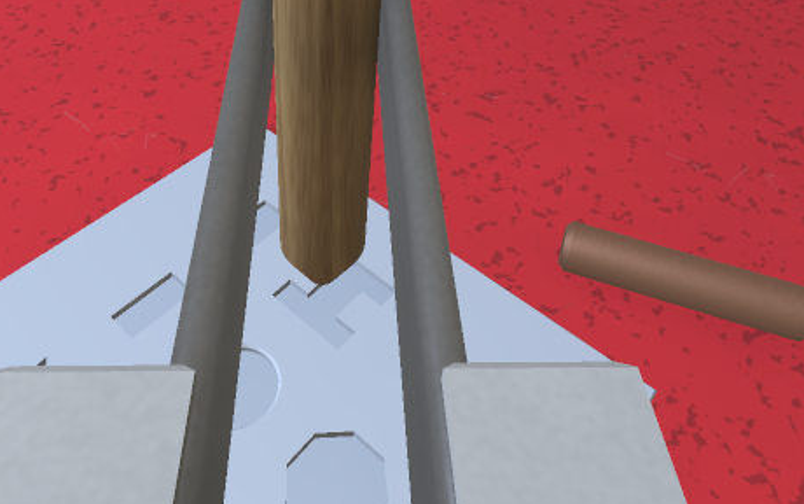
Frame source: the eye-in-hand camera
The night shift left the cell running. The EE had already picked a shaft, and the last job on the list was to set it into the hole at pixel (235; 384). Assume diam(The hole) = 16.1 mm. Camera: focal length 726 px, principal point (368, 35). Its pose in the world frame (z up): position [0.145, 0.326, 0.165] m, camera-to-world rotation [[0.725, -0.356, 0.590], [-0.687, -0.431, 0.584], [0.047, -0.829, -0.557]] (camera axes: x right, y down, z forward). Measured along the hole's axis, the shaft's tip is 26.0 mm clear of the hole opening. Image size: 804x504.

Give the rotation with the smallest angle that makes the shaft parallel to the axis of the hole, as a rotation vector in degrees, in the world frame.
[0, 0, 0]
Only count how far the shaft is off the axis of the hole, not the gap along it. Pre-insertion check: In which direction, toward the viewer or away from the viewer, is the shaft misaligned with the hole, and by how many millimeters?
Away from the viewer, 3.5 mm
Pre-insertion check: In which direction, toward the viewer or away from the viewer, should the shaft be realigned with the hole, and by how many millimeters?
Toward the viewer, 3.5 mm
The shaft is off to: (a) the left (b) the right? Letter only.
b
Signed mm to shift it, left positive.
16.4 mm
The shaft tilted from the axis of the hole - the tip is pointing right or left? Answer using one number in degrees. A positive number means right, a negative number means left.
0.0
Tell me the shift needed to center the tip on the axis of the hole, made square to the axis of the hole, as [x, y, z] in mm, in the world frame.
[-15.4, 6.7, 0.0]
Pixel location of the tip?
(322, 272)
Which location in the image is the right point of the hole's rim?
(278, 379)
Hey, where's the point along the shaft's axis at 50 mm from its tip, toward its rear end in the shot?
(326, 37)
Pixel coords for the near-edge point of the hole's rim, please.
(234, 426)
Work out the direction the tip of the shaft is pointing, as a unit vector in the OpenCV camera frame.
[-0.05, 0.83, 0.56]
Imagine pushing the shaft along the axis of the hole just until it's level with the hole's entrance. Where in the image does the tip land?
(320, 358)
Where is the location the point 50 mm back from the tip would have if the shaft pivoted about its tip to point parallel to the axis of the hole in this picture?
(326, 37)
